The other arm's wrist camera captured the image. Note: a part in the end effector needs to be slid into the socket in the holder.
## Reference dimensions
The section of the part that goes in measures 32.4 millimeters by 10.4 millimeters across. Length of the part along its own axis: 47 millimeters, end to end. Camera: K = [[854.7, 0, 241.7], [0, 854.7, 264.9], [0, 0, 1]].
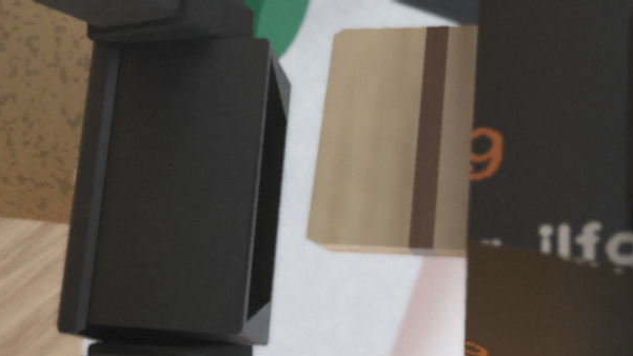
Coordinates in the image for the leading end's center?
[325, 151]
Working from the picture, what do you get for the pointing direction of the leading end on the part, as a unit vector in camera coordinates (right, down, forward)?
[-0.96, -0.05, 0.26]
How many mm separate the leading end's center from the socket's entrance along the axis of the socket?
6.6 mm
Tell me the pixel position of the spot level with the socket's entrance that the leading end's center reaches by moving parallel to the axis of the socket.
[276, 151]
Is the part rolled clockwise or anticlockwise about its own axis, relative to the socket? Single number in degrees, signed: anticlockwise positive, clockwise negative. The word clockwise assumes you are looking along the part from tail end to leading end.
-14
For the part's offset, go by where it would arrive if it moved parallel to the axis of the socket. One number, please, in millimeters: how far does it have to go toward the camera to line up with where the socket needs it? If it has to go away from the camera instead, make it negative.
+3.7 mm
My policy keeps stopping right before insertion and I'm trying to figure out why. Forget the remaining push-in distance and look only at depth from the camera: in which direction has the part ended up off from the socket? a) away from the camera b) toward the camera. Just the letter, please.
a
